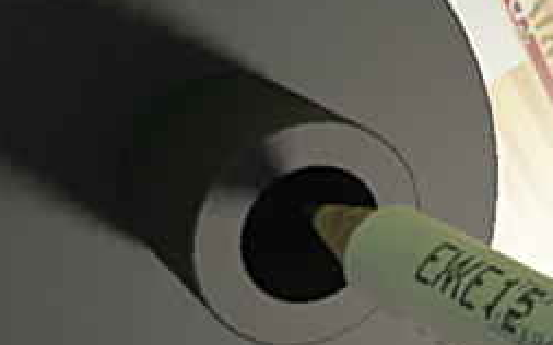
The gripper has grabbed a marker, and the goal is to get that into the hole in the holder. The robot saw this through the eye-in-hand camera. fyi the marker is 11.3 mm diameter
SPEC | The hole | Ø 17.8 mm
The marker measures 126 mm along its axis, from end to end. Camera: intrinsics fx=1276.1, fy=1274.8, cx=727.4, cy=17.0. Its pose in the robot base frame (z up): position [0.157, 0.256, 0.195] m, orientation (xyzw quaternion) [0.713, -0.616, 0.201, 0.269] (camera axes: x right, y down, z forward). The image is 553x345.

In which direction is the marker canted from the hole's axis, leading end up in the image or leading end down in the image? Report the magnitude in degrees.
4° up

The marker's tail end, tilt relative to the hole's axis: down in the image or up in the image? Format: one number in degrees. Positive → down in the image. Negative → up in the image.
4

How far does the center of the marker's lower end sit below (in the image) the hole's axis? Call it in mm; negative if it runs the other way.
-3.9

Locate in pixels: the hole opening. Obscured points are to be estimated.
[312, 234]

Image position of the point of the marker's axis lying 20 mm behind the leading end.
[399, 258]

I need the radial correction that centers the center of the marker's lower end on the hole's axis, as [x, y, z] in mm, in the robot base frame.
[-3.7, -1.7, 0.0]

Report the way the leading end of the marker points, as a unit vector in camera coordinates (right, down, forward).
[-0.73, -0.19, 0.65]

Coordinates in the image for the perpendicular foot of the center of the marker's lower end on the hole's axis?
[316, 237]

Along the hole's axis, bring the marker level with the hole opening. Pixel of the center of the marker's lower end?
[303, 205]

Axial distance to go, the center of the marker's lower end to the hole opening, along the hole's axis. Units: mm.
1.4 mm

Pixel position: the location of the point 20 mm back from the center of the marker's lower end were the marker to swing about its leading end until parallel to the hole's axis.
[373, 253]

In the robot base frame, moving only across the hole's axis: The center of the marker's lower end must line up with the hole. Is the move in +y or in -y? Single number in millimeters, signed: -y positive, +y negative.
1.7

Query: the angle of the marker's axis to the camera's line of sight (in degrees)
35

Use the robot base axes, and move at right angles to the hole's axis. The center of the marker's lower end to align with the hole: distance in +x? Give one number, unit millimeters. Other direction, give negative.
-3.7

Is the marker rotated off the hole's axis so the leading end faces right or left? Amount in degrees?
9° left

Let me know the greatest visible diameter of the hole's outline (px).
150

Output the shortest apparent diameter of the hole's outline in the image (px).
127

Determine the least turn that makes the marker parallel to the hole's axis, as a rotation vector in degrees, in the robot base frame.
[-10, 2, 0]

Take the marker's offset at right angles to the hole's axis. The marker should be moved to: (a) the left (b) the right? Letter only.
b

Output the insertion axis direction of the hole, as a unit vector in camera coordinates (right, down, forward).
[-0.62, -0.14, 0.77]
